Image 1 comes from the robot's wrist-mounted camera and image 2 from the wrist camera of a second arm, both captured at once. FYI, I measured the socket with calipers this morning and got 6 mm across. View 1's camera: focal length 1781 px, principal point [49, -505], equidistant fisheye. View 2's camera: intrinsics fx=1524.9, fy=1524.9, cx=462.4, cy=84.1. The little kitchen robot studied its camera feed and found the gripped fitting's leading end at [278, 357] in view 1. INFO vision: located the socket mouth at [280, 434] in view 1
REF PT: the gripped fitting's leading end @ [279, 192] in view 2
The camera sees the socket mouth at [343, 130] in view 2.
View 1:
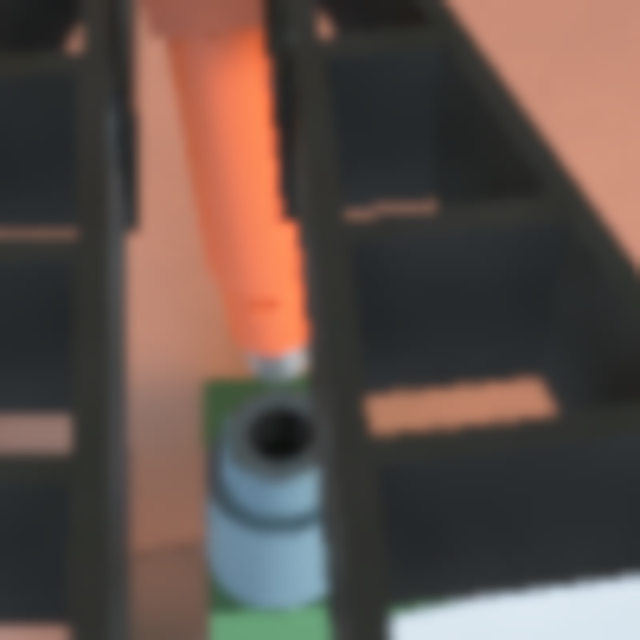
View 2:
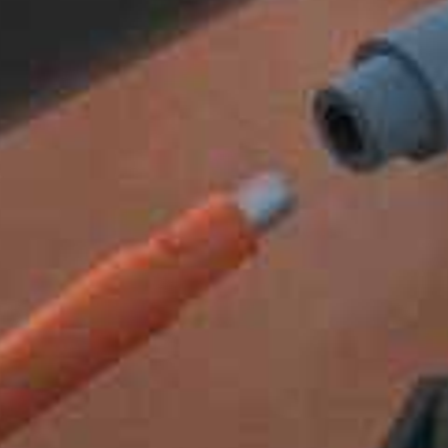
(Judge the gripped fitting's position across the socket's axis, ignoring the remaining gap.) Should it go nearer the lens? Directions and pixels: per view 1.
Yes
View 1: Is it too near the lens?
No
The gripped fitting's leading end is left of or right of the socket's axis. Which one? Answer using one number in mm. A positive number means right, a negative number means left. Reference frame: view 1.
-0.2
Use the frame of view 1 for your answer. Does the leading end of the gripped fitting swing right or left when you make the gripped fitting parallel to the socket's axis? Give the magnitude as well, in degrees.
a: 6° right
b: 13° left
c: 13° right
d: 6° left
d
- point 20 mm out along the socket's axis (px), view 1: [280, 327]
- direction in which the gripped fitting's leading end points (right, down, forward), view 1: [0.19, 0.84, 0.50]
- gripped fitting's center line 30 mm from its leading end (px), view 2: [41, 362]
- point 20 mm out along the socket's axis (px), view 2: [186, 218]
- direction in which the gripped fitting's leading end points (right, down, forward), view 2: [0.64, -0.46, 0.61]
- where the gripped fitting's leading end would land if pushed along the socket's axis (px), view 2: [342, 157]
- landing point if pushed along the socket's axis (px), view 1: [278, 401]
